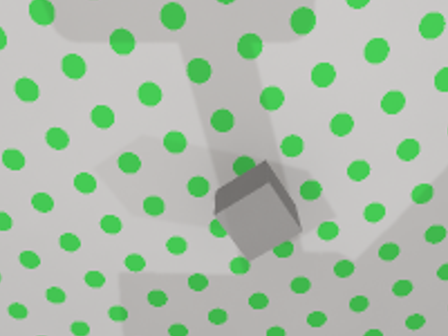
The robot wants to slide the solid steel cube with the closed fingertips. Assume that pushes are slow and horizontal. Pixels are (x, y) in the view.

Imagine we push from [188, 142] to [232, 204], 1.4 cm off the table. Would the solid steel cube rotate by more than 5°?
Yes
